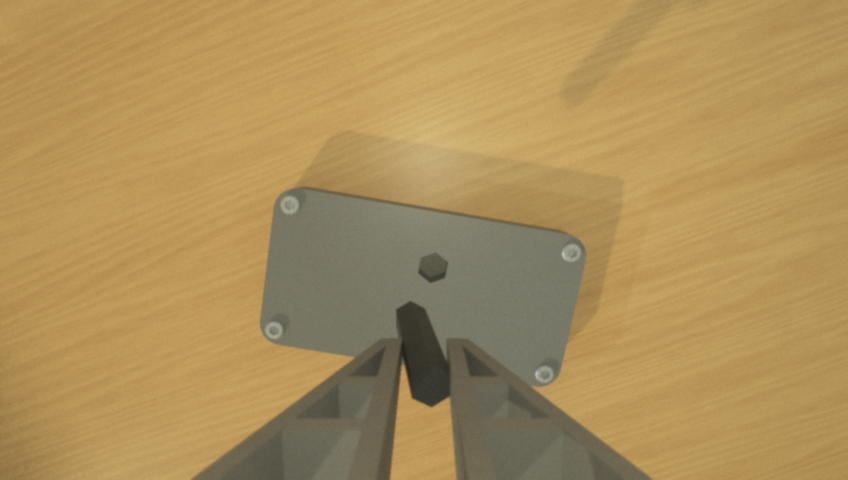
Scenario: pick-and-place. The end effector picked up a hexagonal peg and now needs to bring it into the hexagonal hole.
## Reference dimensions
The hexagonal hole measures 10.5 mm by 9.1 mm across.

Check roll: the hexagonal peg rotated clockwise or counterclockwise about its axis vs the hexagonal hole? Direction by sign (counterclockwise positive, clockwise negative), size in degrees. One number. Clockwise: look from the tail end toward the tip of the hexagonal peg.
+10
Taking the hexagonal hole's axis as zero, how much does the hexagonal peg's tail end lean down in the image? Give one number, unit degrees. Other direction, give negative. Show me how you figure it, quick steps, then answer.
Tip at (410, 316)
30 mm back along its center line: (425, 366)
If it were straight, that would be at (405, 361)
The difference has a component of 5.6 px down in the image
At about 4.52 px/mm, that's 5.6 / 4.52 = 1.2 mm
Its tail end leans asin(1.2 / 30) = 2° that way, so its tip points up in the image
Answer: +2
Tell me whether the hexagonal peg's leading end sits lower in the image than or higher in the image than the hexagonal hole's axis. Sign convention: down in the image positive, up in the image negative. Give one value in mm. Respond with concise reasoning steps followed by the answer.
Tip at (410, 316), hexagonal hole at (433, 267)
Gap along the axis ≈ 29.5 mm
Pushed straight in, it lands at (413, 289)
Its miss has a component of 21.3 px down in the image
Scale that way ≈ 2.98 px/mm
Offset = 21.3 / 2.98 = 7.1 mm
Answer: +7.1
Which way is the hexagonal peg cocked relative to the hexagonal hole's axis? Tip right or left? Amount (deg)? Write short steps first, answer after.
Tip at (410, 316)
30 mm back along its center line: (425, 366)
If it were straight, that would be at (405, 361)
The difference has a component of 19.8 px right
At about 4.77 px/mm, that's 19.8 / 4.77 = 4.2 mm
Its tail end leans asin(4.2 / 30) = 8° that way, so its tip points left
Answer: 8° left
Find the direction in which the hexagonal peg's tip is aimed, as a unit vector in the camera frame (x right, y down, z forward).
[-0.14, -0.20, 0.97]
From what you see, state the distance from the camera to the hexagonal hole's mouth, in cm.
16.1 cm
